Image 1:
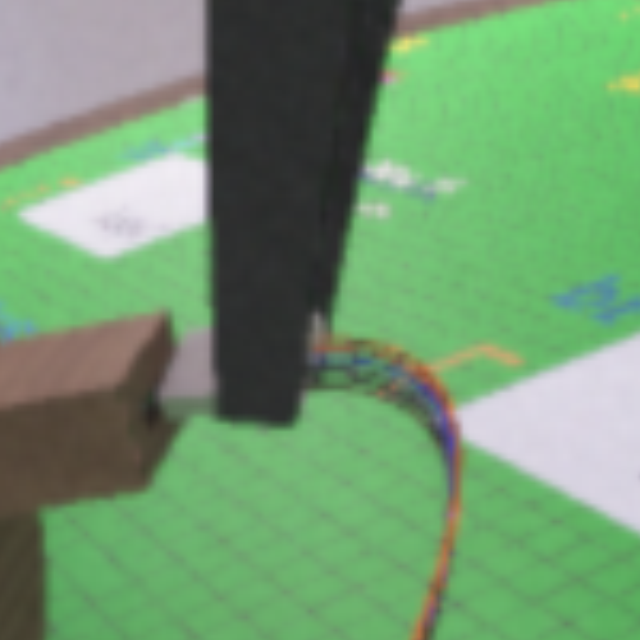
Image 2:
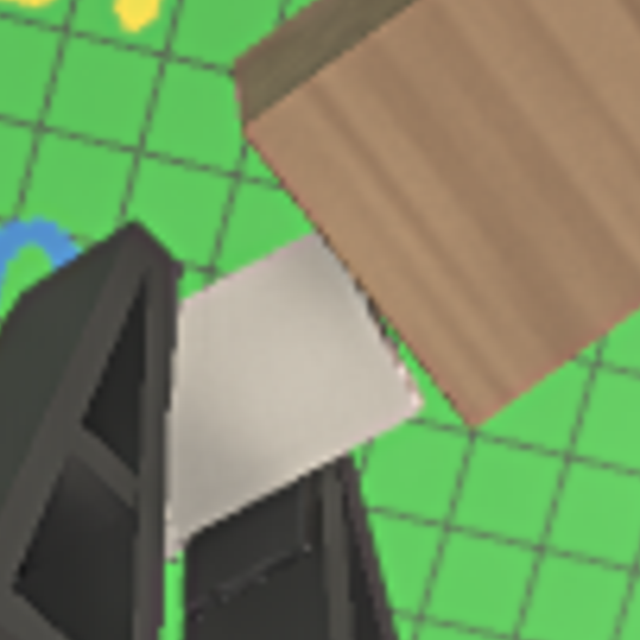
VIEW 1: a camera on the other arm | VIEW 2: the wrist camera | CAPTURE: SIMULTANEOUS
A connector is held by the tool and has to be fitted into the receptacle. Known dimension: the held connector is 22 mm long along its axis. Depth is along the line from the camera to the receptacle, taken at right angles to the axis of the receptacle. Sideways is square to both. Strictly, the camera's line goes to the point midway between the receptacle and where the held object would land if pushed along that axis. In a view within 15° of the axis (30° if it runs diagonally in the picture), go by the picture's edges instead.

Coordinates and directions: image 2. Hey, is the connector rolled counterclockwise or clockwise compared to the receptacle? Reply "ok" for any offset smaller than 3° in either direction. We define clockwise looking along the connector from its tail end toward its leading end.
Counterclockwise
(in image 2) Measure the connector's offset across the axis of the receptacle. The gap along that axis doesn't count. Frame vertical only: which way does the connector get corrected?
Toward the top
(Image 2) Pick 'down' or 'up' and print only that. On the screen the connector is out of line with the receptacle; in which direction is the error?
down
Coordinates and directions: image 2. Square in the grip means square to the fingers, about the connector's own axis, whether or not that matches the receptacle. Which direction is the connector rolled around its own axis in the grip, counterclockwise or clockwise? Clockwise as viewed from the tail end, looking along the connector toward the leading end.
Counterclockwise
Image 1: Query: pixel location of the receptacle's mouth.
(159, 396)
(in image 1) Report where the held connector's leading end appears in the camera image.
(175, 373)
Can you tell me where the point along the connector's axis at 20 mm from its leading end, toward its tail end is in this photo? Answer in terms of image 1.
(295, 364)
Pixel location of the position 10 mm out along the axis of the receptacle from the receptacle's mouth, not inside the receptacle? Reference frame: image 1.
(221, 386)
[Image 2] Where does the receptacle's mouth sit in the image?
(343, 240)
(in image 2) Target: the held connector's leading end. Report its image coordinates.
(377, 313)
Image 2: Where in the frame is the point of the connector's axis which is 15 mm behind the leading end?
(201, 406)
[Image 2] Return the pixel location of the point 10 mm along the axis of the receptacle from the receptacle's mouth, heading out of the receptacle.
(236, 318)
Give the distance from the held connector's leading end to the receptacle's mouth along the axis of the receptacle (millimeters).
1.2 mm
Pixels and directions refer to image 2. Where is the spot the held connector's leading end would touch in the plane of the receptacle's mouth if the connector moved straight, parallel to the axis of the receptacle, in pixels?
(390, 303)
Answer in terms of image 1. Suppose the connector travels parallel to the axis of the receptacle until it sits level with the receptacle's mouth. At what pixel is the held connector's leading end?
(167, 375)
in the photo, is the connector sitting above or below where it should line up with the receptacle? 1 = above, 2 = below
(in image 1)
1
